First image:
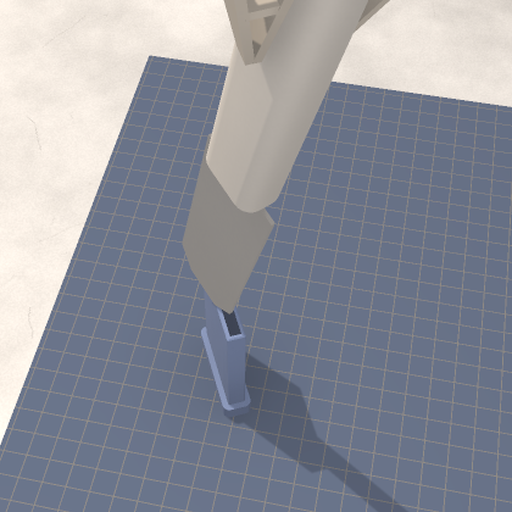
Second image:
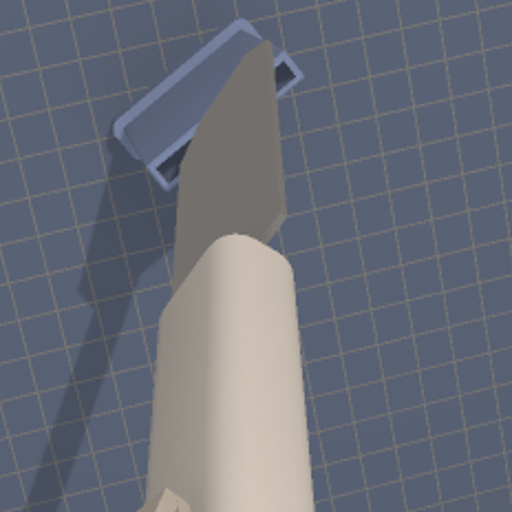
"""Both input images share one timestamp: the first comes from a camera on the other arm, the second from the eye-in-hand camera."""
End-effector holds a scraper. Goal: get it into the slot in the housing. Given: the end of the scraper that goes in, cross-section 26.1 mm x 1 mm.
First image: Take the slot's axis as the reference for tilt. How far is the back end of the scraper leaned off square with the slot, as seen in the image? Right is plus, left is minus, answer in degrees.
8.5°

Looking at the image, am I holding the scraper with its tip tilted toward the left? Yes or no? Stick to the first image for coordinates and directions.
Yes

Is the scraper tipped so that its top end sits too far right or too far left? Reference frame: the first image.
right

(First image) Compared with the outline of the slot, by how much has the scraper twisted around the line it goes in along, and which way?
Anticlockwise, 19.6°.

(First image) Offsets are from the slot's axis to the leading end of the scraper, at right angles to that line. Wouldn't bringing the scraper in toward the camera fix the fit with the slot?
Yes

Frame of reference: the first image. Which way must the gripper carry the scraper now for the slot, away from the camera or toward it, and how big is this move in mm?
Toward the camera, 2.2 mm.

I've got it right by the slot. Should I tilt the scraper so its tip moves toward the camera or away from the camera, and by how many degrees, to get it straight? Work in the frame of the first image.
Tip toward the camera, 14.4°

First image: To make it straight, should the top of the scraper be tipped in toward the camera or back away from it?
It should be tipped 14.4 degrees back away from the camera.

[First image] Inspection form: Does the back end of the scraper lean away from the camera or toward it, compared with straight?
The back end leans 14.4° toward the camera.

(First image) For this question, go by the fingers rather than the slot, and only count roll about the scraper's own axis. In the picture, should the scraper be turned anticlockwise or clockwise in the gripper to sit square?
clockwise

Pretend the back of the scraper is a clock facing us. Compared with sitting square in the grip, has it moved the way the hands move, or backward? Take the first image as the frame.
It has moved backward, 12.3°.

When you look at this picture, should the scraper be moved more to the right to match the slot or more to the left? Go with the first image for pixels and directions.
right

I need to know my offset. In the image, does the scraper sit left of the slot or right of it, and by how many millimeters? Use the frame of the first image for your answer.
Left of it, 6.0 mm
